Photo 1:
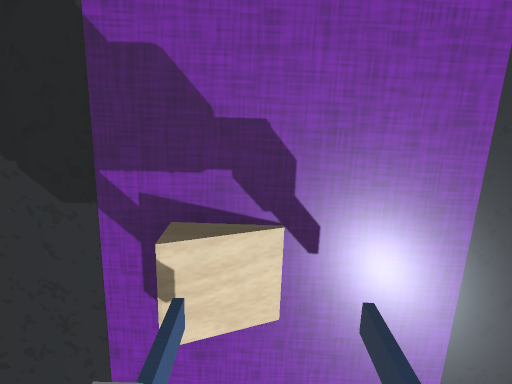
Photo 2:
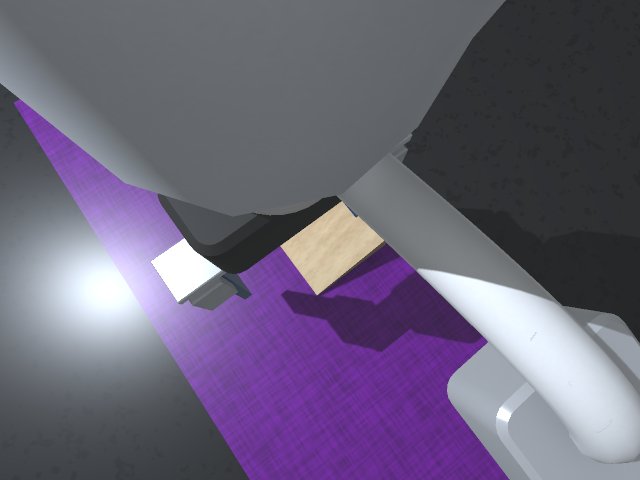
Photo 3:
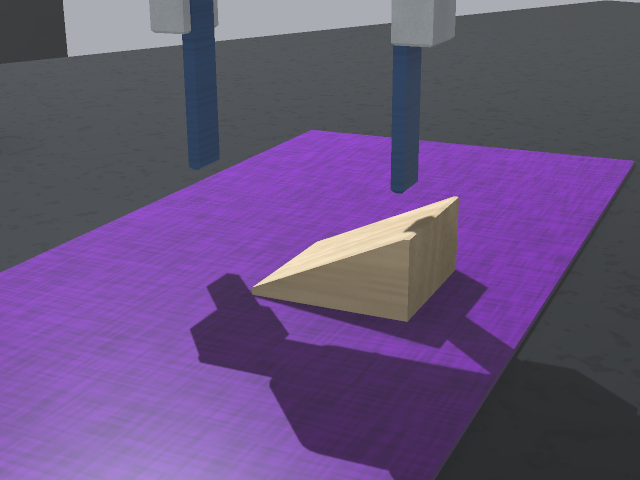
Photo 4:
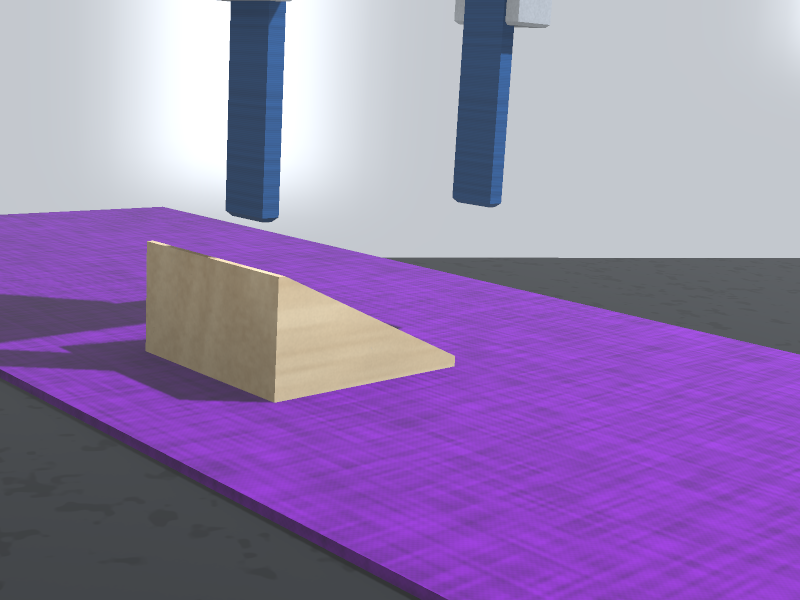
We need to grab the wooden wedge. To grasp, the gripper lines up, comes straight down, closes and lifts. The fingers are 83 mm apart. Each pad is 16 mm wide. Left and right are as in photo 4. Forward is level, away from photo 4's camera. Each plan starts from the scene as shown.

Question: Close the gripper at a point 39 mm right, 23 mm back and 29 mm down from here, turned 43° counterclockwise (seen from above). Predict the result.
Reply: The fingers miss it, and close on air.

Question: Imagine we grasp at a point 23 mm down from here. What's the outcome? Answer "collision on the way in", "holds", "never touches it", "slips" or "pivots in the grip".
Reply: collision on the way in

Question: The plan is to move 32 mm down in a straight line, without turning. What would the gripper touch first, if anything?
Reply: The wooden wedge

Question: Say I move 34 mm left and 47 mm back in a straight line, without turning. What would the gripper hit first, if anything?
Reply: Nothing

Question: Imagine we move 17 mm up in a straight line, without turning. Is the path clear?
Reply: Yes
